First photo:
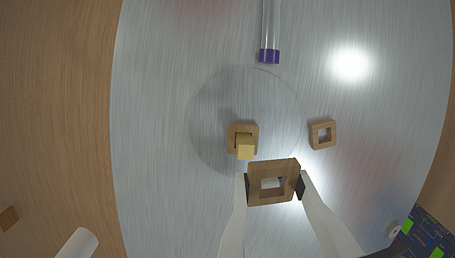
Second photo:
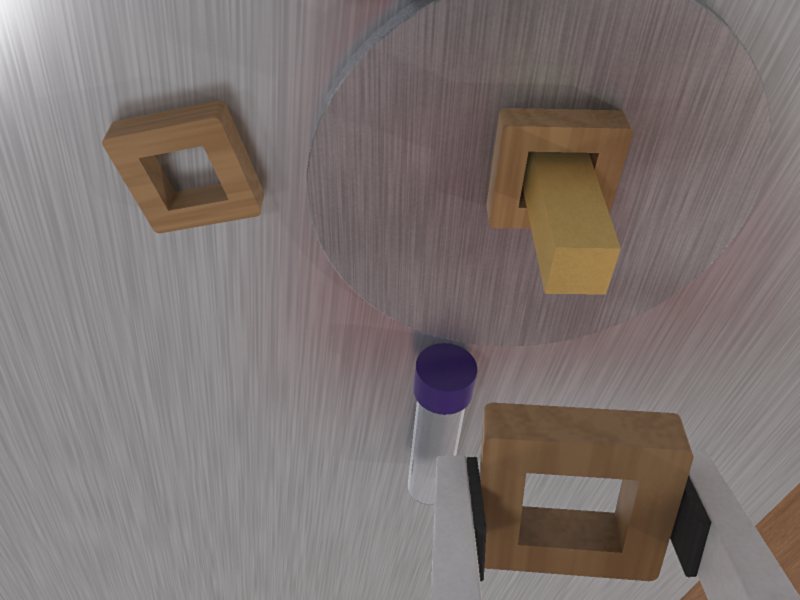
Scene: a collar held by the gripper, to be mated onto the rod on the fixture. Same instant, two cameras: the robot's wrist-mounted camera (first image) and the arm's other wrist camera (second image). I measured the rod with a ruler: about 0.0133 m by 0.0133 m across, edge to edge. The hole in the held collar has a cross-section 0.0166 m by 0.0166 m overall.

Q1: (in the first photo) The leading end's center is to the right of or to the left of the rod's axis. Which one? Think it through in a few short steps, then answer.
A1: Leading end at [269, 178], rod at [246, 152]
Gap along the axis ≈ 47.5 mm
Pushed straight on, it lands at [258, 151]
Its miss has a component of 12.1 px right
Scale that way ≈ 1.2 px/mm
Offset = 12.1 / 1.2 = 10.1 mm
=> right
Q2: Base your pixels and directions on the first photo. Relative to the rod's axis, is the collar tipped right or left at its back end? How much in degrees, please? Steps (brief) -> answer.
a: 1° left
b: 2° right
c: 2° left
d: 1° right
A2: Leading end at [269, 178]
10 mm back along its center line: [274, 189]
If it were straight, that would be at [273, 187]
The difference has a component of 0.5 px right
At about 1.73 px/mm, that's 0.5 / 1.73 = 0.3 mm
Its back end leans asin(0.3 / 10) = 2° that way, so its leading end points left
=> b
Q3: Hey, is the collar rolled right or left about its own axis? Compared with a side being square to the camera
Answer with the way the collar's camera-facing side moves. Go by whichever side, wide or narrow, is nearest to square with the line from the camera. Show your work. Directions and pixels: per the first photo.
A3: Across its leading end, its midline runs from [246, 181] to [291, 176]
Square to the camera, that would run from [247, 188] to [291, 168]
So it's rolled about 24° right
=> right
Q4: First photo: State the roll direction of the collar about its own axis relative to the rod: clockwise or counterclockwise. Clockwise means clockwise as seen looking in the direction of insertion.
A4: counterclockwise
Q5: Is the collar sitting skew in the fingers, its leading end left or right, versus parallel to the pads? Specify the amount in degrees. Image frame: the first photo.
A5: left, 6°
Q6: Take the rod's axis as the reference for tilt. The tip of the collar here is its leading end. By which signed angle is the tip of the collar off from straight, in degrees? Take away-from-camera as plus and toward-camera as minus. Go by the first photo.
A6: -14°
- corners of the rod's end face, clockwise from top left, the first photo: [238, 144], [254, 145], [253, 159], [237, 159]
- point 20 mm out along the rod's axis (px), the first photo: [248, 162]
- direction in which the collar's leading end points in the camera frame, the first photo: [-0.11, -0.45, 0.88]
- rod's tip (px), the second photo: [581, 271]
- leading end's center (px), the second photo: [570, 475]
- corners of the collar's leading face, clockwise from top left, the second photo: [484, 400], [682, 412], [648, 541], [475, 528]
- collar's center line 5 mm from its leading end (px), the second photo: [573, 498]
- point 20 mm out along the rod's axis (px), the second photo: [601, 343]
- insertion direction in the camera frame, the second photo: [-0.01, -0.71, 0.70]
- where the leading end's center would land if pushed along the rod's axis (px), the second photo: [531, 275]
